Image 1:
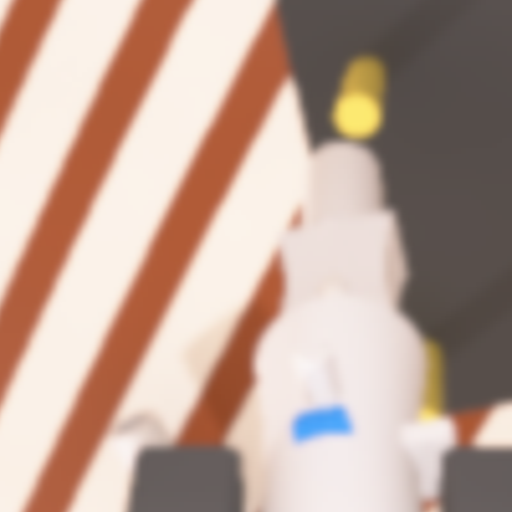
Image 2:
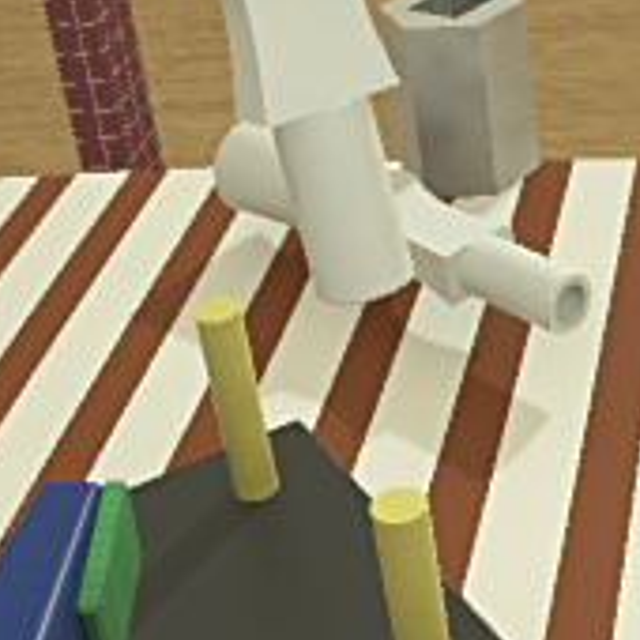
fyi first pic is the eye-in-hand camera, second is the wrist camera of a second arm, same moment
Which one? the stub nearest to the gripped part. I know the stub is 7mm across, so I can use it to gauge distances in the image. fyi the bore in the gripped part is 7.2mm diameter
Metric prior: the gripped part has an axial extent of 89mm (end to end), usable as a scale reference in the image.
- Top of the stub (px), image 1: [357, 116]
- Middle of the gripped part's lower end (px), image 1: [341, 175]
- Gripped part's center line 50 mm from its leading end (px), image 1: [341, 382]
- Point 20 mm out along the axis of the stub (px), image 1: [350, 146]
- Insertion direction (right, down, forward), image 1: [0.02, -0.39, 0.92]
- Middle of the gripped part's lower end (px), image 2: [366, 286]
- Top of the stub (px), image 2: [398, 504]
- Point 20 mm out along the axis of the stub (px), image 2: [375, 364]
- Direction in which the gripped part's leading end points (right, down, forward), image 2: [0.21, 0.88, 0.43]
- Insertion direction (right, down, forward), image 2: [0.09, 0.79, 0.61]
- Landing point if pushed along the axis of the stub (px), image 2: [400, 493]
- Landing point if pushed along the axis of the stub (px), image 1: [352, 128]
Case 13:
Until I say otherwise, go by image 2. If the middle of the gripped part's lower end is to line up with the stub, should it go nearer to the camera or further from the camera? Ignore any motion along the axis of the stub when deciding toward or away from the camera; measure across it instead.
Nearer
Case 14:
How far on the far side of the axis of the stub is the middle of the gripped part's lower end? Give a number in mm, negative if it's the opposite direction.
2
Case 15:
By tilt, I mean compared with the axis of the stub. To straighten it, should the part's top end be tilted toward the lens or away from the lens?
Toward the lens, 12 degrees.
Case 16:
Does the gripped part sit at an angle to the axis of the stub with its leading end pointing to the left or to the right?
Right
